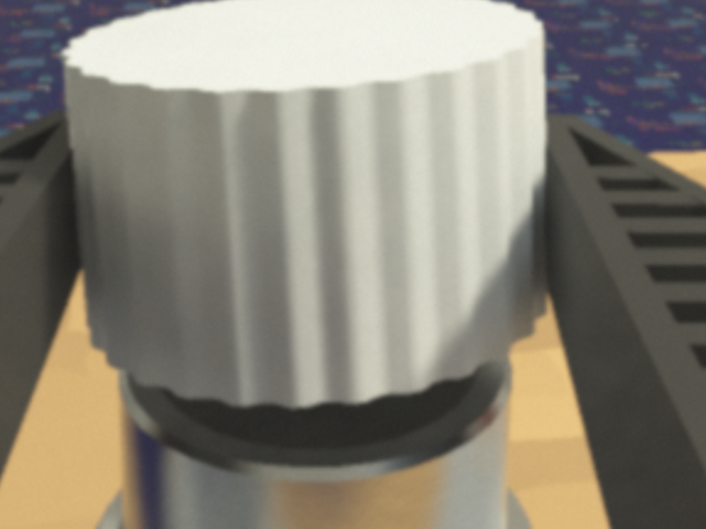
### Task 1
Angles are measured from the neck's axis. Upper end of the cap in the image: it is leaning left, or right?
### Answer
left

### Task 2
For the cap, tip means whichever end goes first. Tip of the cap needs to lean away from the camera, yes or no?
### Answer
Yes

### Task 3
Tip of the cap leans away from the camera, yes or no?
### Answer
No
